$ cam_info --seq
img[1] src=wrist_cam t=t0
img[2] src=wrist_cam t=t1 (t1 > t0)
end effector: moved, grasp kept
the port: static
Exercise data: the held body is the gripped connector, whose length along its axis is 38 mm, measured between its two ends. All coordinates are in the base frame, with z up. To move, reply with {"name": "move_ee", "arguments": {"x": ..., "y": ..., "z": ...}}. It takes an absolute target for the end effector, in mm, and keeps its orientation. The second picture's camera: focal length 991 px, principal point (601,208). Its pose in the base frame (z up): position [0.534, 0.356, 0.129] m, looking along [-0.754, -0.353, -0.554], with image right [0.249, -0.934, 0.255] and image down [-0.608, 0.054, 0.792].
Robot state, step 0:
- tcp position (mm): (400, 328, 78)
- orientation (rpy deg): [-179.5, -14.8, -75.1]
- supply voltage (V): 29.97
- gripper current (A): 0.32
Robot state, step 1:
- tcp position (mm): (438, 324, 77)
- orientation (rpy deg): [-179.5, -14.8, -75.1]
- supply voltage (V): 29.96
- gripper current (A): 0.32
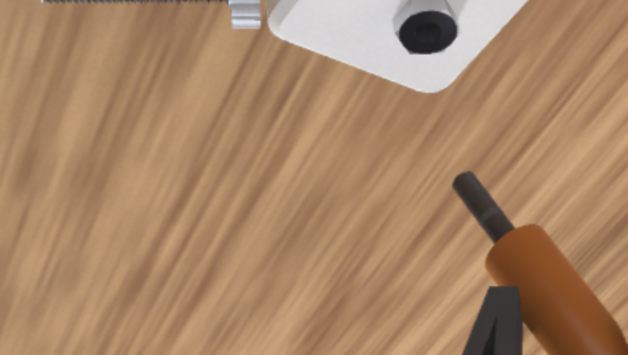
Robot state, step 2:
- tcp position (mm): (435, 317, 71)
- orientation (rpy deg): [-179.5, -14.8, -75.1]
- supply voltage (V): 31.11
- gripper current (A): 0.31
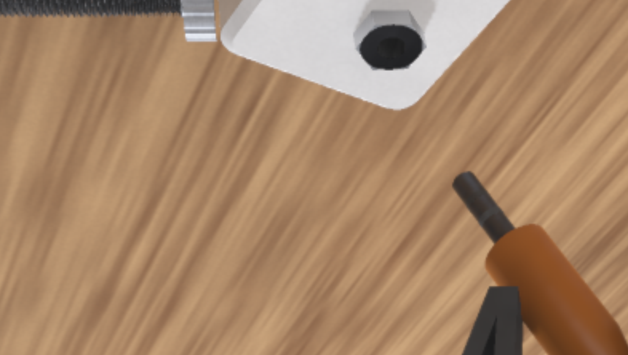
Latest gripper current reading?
0.31 A

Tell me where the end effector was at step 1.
(438, 324, 77)

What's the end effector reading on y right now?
317 mm
